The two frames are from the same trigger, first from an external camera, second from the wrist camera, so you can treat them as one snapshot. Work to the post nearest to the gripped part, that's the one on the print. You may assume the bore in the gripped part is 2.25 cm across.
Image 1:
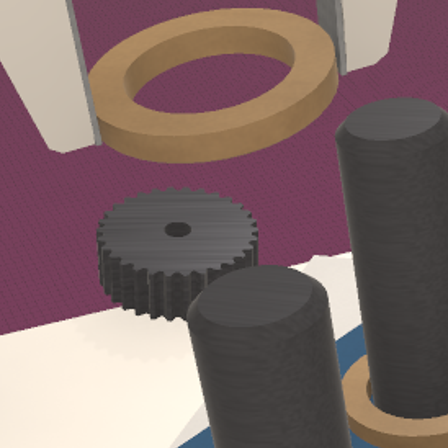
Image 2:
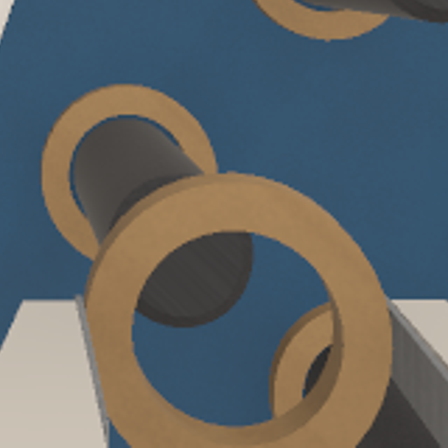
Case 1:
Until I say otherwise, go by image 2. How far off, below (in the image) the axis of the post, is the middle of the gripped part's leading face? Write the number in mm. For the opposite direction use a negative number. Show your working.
Leading end at (229, 321), post at (182, 254)
Gap along the axis ≈ 30.7 mm
Pushed straight on, it lands at (180, 251)
Its miss has a component of 3.0 px toward the top of the picture
Scale that way ≈ 7.64 px/mm
Offset = 3.0 / 7.64 = 0.4 mm
Answer: -0.4

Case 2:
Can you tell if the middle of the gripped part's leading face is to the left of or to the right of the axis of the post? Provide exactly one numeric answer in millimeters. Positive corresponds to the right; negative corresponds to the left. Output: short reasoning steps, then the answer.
Leading end at (229, 321), post at (182, 254)
Gap along the axis ≈ 30.7 mm
Pushed straight on, it lands at (180, 251)
Its miss has a component of 1.4 px to the left
Scale that way ≈ 7.28 px/mm
Offset = 1.4 / 7.28 = 0.2 mm
Answer: -0.2

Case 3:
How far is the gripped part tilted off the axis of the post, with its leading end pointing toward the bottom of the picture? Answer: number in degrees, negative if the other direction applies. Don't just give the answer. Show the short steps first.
Leading end at (229, 321)
10 mm back along its center line: (248, 362)
If it were straight, that would be at (251, 353)
The difference has a component of 9.2 px toward the bottom of the picture
At about 10.43 px/mm, that's 9.2 / 10.43 = 0.9 mm
Its back end leans asin(0.9 / 10) = 5° that way, so its leading end points toward the top of the picture
Answer: -5

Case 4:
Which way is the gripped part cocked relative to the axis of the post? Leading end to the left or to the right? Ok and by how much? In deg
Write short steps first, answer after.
Leading end at (229, 321)
10 mm back along its center line: (248, 362)
If it were straight, that would be at (251, 353)
The difference has a component of 3.5 px to the left
At about 9.82 px/mm, that's 3.5 / 9.82 = 0.4 mm
Its back end leans asin(0.4 / 10) = 2° that way, so its leading end points to the right
Answer: right, 2°
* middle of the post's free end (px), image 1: (254, 295)
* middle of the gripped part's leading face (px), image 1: (214, 96)
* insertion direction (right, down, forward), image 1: [0.14, 0.83, 0.54]
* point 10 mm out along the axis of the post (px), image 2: (196, 274)
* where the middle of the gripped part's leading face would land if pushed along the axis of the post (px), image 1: (252, 294)
